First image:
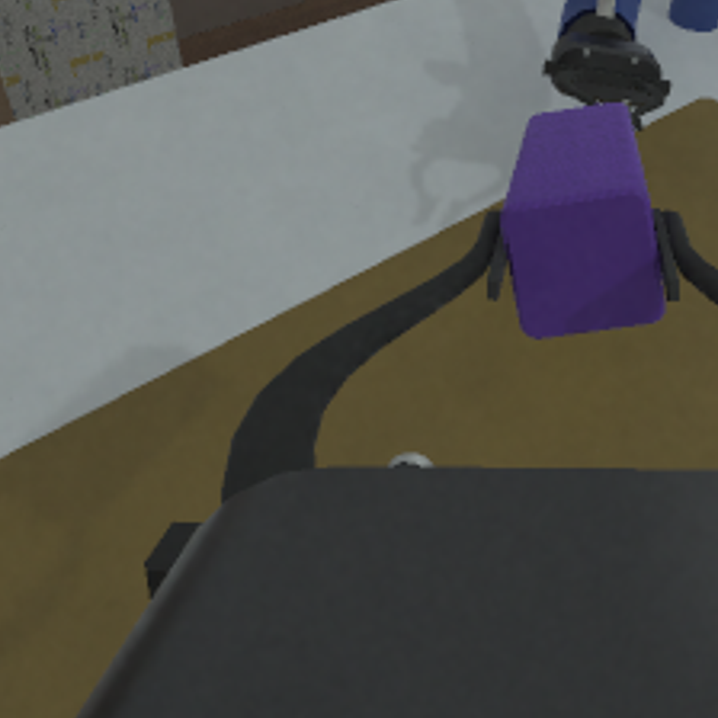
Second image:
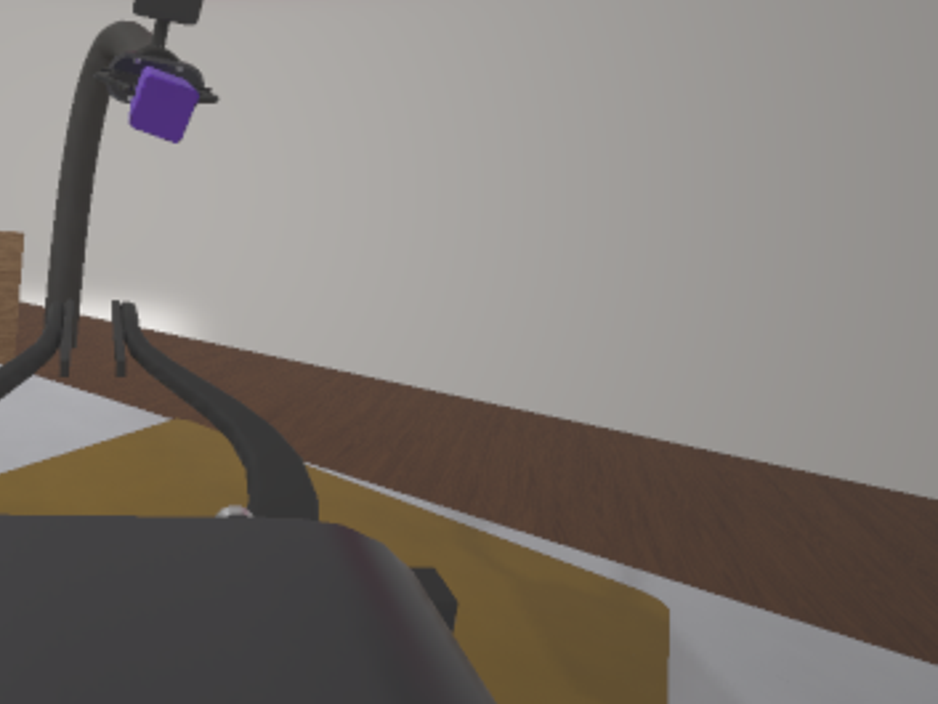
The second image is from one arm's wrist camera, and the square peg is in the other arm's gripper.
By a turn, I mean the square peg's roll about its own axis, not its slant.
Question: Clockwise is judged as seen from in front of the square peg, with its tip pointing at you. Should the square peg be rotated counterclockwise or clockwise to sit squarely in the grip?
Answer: Counterclockwise

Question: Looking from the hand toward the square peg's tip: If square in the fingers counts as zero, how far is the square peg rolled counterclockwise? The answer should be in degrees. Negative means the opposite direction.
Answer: 9

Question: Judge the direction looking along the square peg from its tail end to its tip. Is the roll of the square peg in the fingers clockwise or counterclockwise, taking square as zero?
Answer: Counterclockwise

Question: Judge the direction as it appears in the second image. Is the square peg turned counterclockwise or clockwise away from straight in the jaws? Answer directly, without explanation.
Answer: Clockwise
